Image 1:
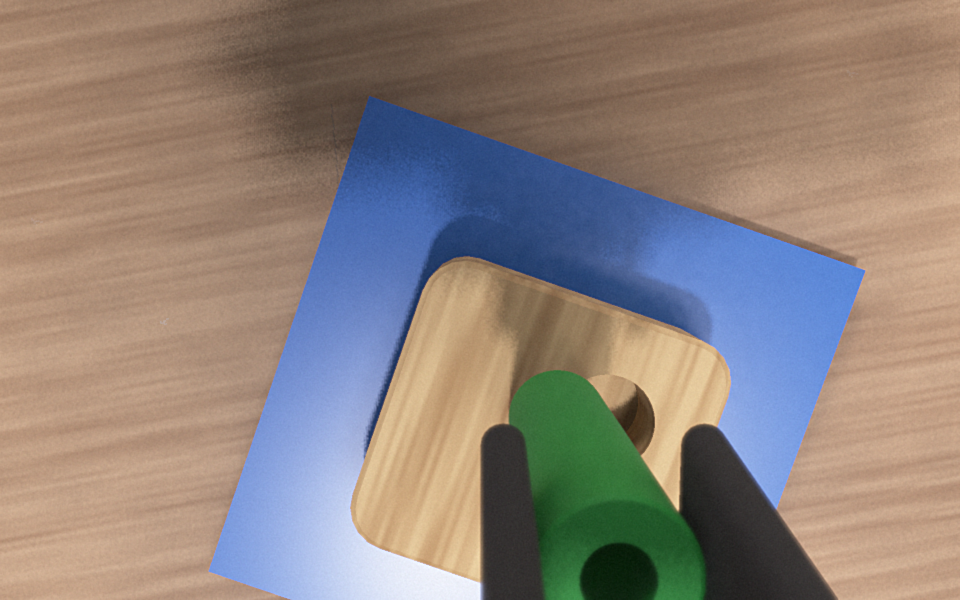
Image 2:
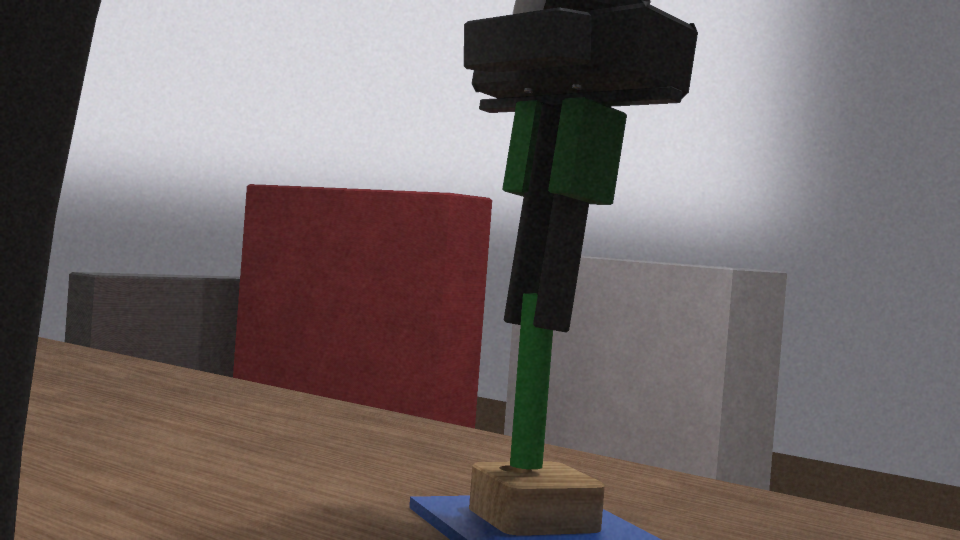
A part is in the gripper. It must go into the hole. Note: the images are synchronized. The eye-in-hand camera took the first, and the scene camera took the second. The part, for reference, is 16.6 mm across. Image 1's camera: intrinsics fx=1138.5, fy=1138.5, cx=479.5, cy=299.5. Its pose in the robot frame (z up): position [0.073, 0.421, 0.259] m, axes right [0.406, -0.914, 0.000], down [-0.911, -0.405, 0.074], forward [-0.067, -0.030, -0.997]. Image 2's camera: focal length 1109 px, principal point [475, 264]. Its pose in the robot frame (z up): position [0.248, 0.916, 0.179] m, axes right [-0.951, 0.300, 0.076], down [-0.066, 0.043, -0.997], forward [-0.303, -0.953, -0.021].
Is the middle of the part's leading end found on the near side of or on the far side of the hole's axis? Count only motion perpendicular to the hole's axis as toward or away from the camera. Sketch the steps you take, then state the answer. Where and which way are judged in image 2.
Image 2: leading end at [526, 465], hole at [515, 469]
Image 1: leading end at [557, 418], hole at [606, 422]
Let g be the gap along the axis, d the offset away from image 2's camera, and s the offset to the right in image 2
s ≈ 5.3 mm
In image 2 it looks 2.0 mm out along the axis: 0.98 g + 0.2 d = 2.0
In image 1 it looks -5.0 mm out along the axis: 0.21 g + 0.95 d + 0.23 s = -5.0
Solving: g = 3.5 mm, d = -7.3 mm
So: near side

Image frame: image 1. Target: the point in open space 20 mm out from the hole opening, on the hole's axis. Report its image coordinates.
[621, 445]

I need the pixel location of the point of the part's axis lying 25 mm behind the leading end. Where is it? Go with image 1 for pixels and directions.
[568, 448]

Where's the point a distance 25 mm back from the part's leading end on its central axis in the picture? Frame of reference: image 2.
[529, 416]

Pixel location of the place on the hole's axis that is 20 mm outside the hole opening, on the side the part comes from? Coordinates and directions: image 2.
[518, 430]

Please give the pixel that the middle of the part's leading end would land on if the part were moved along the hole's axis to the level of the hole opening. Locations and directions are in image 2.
[525, 472]

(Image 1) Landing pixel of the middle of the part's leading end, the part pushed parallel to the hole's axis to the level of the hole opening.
[555, 414]

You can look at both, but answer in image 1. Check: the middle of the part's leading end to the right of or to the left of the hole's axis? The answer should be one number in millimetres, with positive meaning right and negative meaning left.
-8.9

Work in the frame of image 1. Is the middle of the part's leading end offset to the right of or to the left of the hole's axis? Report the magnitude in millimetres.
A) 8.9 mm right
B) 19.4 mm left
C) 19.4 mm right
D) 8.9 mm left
D
